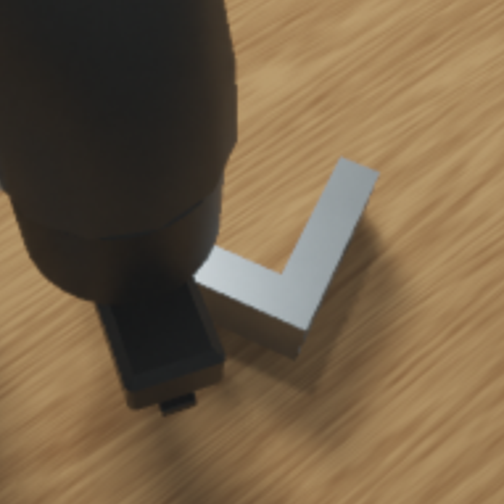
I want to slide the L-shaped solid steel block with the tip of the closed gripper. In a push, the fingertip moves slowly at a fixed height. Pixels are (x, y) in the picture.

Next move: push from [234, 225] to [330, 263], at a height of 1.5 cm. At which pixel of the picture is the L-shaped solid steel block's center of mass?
[273, 267]

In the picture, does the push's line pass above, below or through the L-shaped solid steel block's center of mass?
Above it

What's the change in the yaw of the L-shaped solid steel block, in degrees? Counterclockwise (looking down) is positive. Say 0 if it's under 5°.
-17
